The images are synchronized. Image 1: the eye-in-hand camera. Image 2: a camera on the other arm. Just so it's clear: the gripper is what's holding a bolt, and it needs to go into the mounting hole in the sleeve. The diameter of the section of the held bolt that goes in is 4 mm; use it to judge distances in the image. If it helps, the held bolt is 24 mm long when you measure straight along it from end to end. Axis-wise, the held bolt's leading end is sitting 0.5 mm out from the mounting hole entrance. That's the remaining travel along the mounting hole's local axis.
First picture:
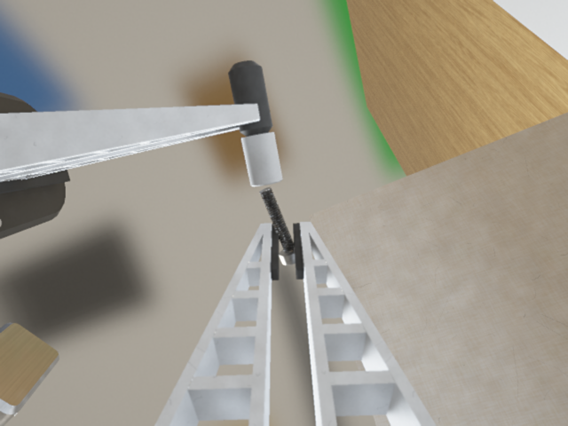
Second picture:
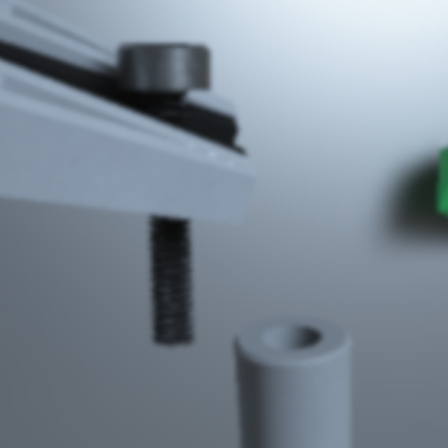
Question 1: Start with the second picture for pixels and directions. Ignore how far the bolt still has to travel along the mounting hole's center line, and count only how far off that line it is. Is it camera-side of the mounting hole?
Yes.
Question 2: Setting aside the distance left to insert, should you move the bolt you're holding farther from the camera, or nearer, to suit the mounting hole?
Farther
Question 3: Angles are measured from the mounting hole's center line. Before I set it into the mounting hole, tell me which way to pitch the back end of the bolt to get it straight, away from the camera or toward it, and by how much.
Toward the camera by 11.4°
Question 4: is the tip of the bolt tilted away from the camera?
no
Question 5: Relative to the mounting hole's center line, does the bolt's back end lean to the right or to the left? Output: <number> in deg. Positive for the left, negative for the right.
-2.4
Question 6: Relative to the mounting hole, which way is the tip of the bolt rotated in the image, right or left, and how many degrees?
Left, 2.4 degrees
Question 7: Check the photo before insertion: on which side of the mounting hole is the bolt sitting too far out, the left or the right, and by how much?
The left, 10.6 mm
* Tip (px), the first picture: x=265, y=189
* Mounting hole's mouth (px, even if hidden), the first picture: x=266, y=183
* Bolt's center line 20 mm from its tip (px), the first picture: x=289, y=248
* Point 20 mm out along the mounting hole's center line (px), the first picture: x=278, y=240
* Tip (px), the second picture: x=173, y=342
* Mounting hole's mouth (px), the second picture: x=292, y=337
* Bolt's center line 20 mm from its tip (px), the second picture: x=165, y=99
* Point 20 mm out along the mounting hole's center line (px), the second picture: x=286, y=105
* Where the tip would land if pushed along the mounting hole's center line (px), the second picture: x=174, y=347
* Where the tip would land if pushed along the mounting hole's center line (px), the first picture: x=264, y=187
